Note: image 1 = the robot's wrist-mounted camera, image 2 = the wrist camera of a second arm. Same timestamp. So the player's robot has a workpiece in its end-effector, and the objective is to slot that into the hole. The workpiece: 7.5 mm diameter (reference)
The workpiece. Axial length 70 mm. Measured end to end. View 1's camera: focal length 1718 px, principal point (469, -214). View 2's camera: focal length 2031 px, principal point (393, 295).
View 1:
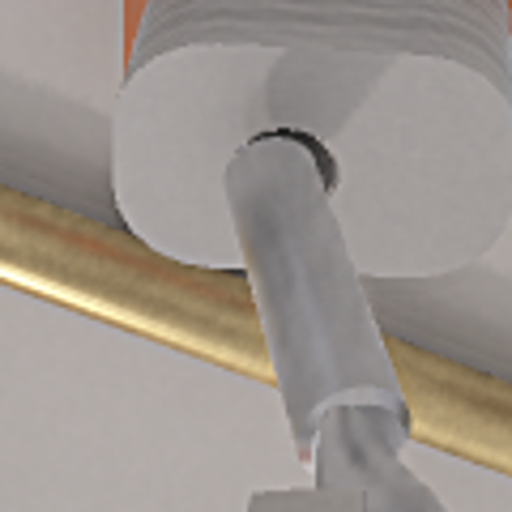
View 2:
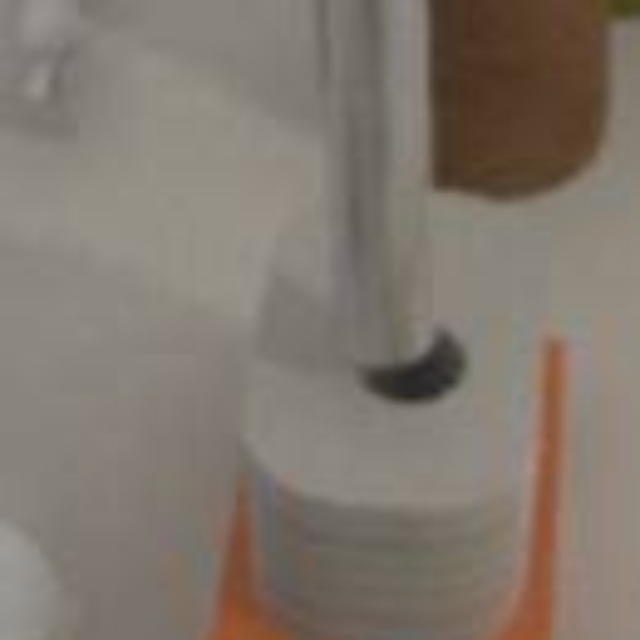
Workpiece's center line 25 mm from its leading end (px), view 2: (372, 34)
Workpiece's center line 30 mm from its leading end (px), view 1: (352, 429)
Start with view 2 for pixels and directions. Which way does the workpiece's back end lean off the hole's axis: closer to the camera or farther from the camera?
Farther
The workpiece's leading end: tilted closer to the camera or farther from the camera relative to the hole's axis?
Closer
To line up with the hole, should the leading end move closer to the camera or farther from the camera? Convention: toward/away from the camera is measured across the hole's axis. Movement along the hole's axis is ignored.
Farther
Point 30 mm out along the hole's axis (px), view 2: (417, 50)
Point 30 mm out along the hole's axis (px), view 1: (248, 451)
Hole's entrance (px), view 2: (410, 360)
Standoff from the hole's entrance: 2.6 mm
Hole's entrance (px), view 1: (285, 172)
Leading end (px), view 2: (385, 347)
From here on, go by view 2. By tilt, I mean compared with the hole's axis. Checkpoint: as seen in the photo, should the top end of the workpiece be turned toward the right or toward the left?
right
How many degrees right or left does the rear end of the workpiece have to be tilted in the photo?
3° right.
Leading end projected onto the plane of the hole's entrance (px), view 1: (271, 153)
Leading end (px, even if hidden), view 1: (268, 173)
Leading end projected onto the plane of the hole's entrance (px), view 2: (385, 370)
